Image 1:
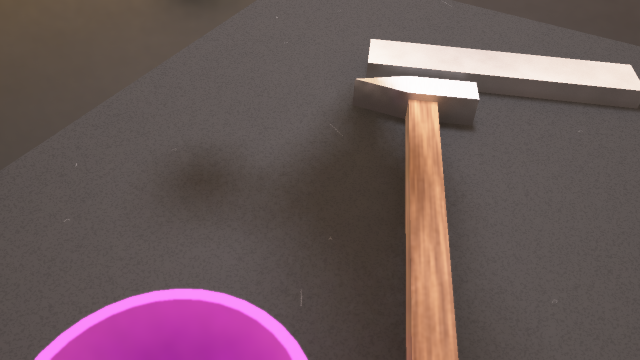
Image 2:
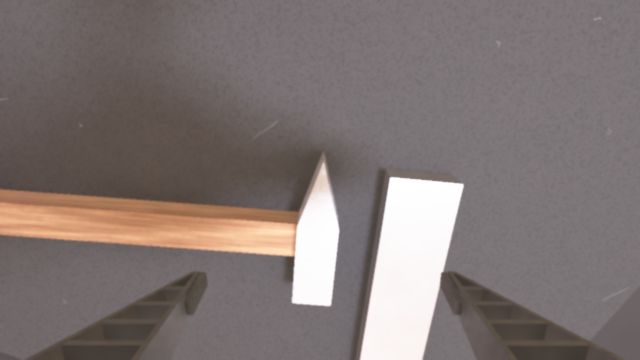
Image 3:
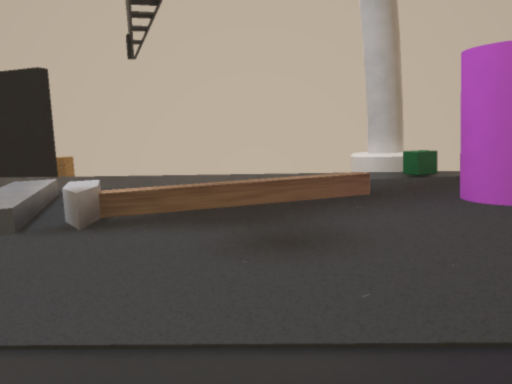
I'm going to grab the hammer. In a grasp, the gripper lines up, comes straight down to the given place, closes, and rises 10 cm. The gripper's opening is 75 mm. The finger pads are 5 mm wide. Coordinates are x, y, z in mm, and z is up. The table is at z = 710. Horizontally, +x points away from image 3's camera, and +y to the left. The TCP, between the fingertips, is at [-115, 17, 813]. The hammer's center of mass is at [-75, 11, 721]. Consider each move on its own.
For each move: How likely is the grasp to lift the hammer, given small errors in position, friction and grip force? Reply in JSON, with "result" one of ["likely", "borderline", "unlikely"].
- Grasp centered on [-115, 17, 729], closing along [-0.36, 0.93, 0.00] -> {"result": "borderline"}
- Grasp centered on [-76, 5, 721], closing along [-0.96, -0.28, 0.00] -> {"result": "likely"}
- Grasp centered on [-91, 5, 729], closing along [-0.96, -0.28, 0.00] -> {"result": "unlikely"}
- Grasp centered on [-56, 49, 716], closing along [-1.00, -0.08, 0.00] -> {"result": "unlikely"}
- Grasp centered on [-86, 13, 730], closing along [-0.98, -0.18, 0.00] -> {"result": "unlikely"}
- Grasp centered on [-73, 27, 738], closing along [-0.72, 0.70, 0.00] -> {"result": "unlikely"}
